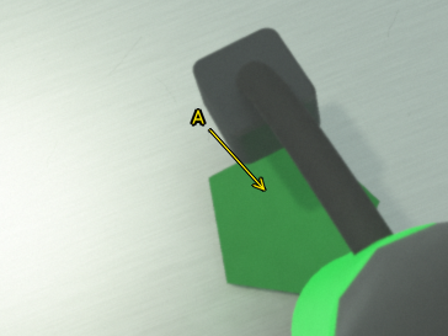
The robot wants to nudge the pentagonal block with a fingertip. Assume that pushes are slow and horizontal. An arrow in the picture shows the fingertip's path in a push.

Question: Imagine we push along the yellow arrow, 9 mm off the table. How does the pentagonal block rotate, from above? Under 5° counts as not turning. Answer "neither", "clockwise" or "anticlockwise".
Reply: neither
